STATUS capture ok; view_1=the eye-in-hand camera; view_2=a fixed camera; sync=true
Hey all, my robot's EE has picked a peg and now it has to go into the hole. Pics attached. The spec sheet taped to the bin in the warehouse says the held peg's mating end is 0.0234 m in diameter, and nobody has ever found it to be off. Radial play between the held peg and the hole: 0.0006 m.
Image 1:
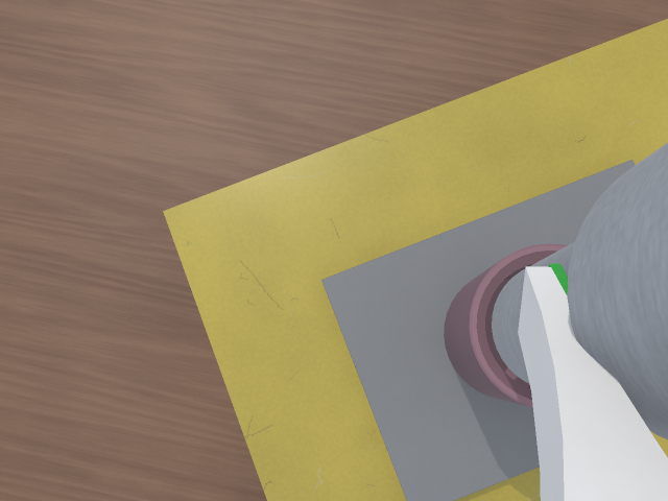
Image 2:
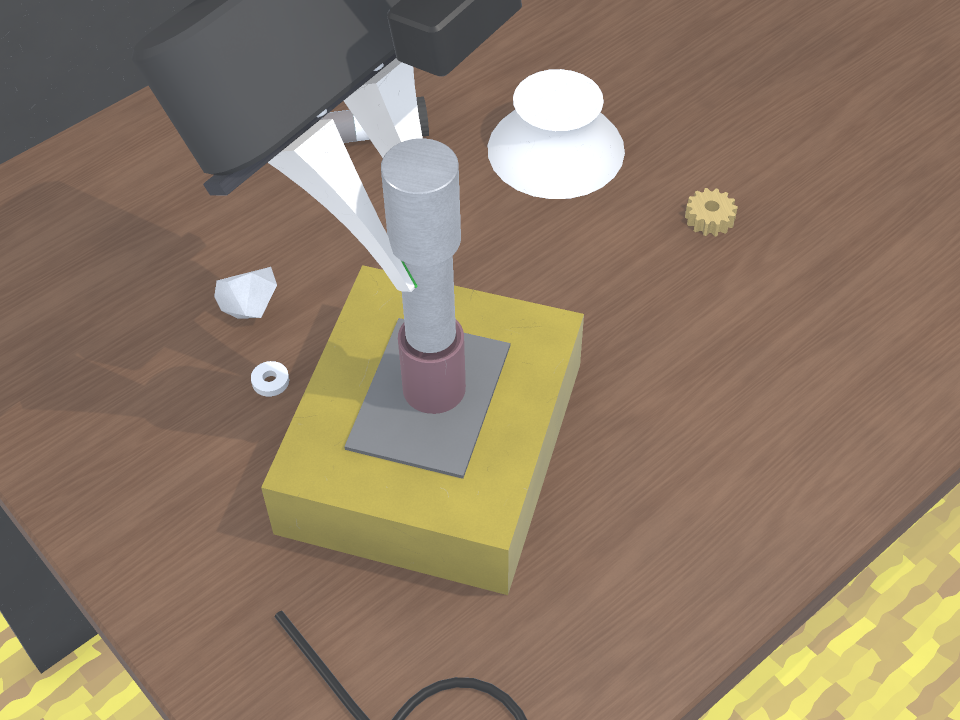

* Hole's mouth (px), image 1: (553, 326)
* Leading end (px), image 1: (556, 325)
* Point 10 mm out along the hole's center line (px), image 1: (567, 323)
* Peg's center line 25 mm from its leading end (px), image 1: (598, 317)
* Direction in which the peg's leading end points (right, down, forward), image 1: [0.02, 0.14, 0.99]
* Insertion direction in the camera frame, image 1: [0.02, 0.14, 0.99]
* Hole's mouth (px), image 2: (430, 336)
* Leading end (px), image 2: (430, 332)
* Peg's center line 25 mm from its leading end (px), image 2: (428, 298)
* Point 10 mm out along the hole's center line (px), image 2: (429, 322)
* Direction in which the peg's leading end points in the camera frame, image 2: [0.01, 0.60, 0.80]
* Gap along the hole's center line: 2 mm
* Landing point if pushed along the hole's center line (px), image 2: (430, 335)
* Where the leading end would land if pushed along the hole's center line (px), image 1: (552, 326)
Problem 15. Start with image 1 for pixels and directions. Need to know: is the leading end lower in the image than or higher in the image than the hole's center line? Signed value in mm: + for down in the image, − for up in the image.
0
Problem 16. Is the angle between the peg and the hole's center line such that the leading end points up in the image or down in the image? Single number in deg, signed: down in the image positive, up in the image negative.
0
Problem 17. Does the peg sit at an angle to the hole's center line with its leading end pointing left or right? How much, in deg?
0°
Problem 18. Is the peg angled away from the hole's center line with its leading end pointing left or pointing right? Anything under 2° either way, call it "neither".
neither
